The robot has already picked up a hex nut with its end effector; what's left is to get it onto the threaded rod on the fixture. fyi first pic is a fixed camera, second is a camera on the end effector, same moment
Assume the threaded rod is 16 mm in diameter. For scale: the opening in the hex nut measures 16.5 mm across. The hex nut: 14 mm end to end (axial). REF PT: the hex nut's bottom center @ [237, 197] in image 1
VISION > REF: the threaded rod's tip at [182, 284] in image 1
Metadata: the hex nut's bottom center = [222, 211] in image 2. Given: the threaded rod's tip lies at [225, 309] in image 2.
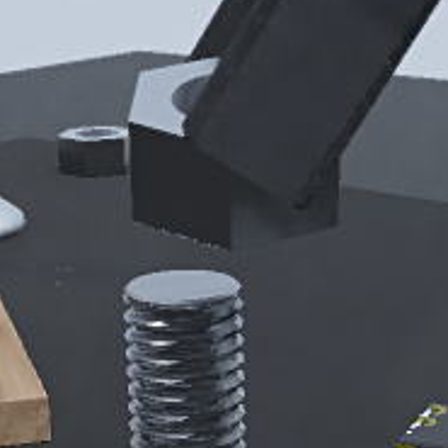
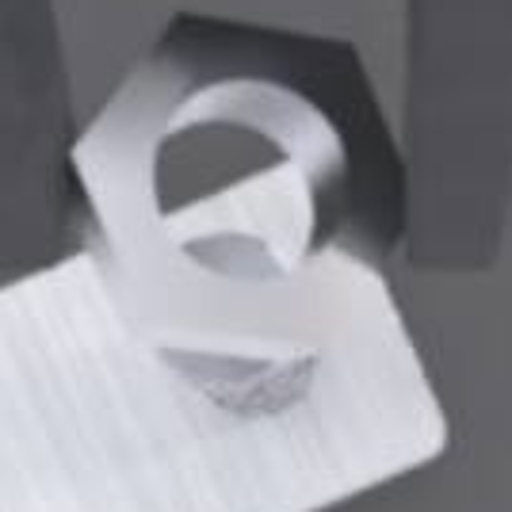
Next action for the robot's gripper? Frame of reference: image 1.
Tilt the hex nut's top 14° to the far side, pivoting on its bottom. Move the hex nut 7.5 mm left. Then push it straight on.
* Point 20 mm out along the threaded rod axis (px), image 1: [176, 131]
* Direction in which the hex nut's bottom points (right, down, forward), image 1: [0.00, 0.81, 0.59]
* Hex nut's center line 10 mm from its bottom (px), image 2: [243, 189]
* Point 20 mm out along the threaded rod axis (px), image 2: [208, 281]
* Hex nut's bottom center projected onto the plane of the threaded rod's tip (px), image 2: [231, 231]
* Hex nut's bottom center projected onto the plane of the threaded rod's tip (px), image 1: [239, 283]
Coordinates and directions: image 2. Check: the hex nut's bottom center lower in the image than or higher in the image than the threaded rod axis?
Higher
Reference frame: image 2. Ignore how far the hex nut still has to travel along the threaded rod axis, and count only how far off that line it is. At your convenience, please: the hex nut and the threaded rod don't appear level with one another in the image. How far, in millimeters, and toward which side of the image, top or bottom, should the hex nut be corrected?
Toward the bottom, 7.5 mm
